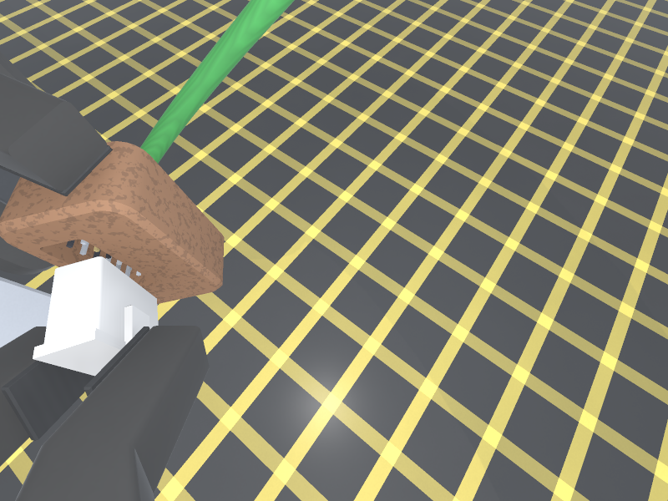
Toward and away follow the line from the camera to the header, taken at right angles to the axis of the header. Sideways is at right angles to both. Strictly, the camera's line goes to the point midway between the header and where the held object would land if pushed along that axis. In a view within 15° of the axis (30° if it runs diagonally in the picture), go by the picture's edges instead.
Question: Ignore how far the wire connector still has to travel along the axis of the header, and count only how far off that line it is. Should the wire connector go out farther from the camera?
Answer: No

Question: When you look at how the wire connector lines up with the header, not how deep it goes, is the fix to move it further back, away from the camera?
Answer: No

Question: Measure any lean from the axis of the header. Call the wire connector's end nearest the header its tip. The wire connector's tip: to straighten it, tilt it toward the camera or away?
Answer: Toward, by 8.3°.

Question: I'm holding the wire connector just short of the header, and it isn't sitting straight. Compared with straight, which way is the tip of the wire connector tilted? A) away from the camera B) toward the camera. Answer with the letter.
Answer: A

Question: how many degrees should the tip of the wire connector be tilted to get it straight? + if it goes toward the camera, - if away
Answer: +8.3°

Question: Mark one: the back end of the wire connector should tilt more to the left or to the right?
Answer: left

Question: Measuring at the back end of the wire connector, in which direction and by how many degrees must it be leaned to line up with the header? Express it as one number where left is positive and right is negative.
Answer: +7.4°

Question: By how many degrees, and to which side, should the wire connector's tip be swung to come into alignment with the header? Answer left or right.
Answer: 7.4 degrees, right

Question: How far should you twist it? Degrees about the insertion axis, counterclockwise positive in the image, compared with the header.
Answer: +8.5

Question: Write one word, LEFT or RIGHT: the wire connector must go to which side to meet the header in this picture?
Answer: LEFT
